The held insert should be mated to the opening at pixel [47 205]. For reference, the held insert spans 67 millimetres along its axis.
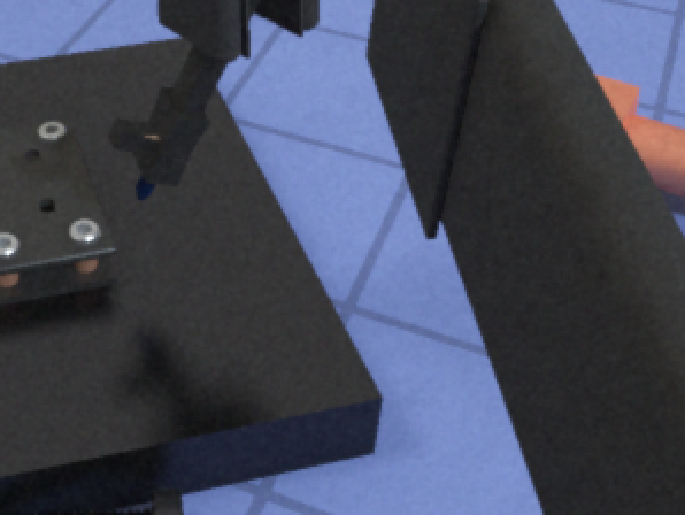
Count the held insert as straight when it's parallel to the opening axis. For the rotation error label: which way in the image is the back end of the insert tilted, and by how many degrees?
Right, 22°
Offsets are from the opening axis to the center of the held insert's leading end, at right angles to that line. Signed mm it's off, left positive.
-19.4 mm
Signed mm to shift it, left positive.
19.4 mm
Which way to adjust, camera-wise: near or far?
Far.
